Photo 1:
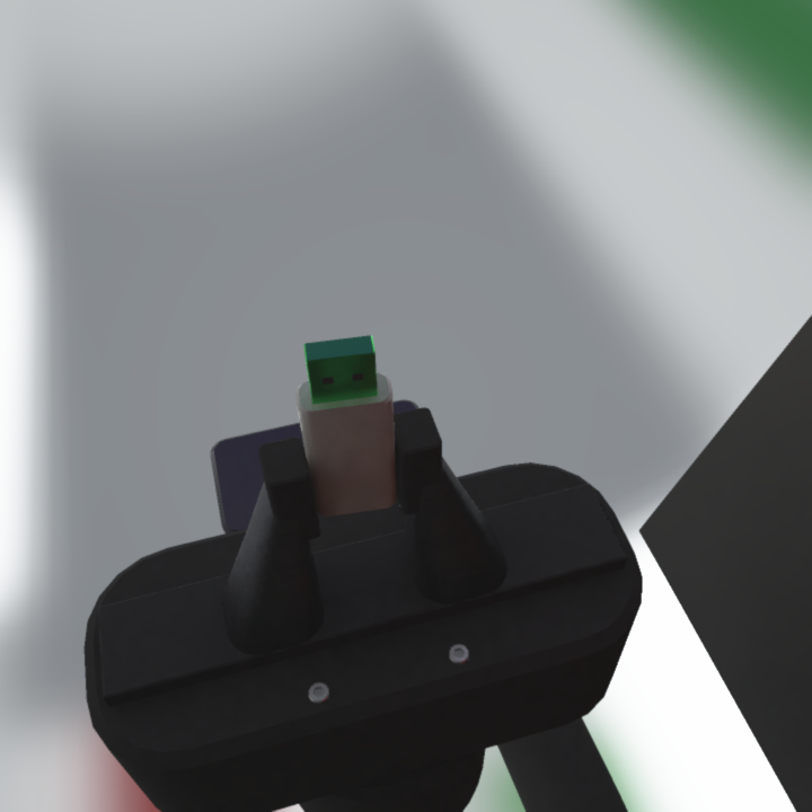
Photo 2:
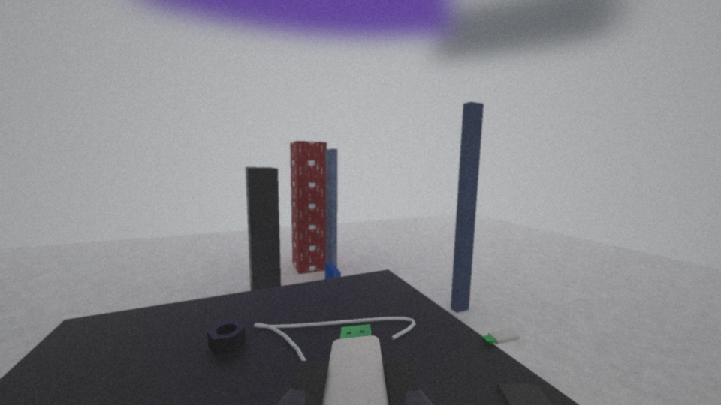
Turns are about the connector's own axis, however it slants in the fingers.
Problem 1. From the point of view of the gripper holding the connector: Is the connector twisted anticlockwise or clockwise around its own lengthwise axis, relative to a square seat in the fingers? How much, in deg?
6.8 deg anticlockwise
